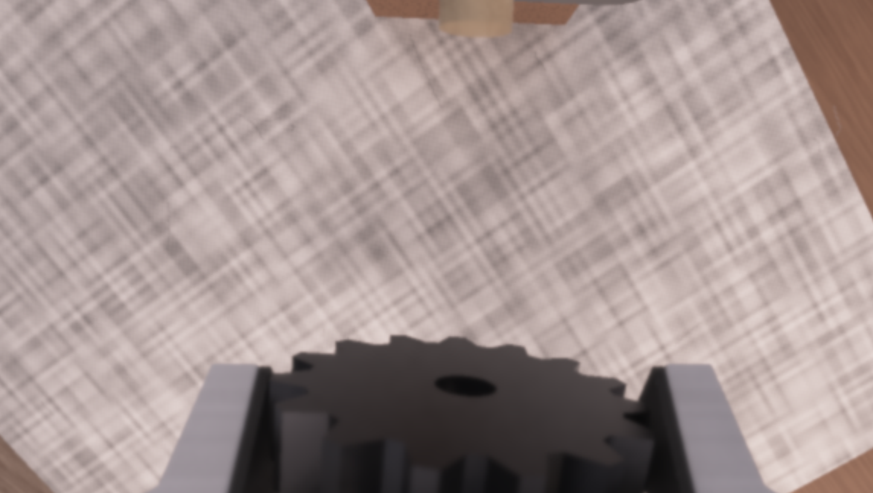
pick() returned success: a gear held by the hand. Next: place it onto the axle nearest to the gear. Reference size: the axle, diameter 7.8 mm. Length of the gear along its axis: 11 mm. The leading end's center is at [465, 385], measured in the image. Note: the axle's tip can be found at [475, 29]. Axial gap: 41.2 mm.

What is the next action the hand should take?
Tilt the gear's tail end 4 deg right, pivoting on its leading end. Shift the gear 0.7 mm left and 3.4 mm closer to the camera. Then guide it straight on.
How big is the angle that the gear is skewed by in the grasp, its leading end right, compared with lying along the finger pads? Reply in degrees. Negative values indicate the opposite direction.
6
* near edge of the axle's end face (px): [475, 21]
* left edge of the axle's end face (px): [438, 28]
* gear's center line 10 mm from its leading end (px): [457, 455]
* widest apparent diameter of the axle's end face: 73 px
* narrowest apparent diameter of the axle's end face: 16 px
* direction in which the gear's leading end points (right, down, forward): [0.10, -0.96, -0.27]
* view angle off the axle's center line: 79 deg
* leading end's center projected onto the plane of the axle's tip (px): [481, 36]
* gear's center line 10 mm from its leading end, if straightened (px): [462, 456]
